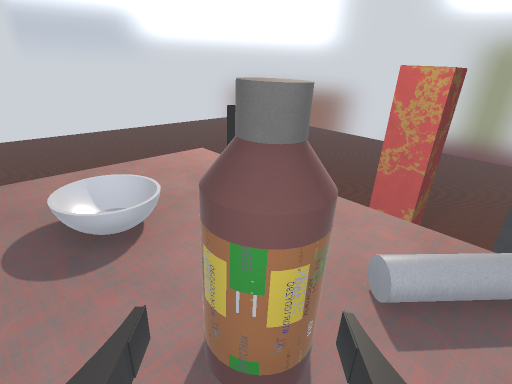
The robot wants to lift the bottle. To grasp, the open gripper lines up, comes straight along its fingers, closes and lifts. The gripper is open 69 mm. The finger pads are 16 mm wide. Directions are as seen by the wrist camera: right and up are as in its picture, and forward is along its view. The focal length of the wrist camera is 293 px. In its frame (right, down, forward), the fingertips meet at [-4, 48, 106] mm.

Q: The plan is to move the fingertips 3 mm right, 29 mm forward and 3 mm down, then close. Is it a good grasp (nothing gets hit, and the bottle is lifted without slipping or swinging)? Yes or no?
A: Yes
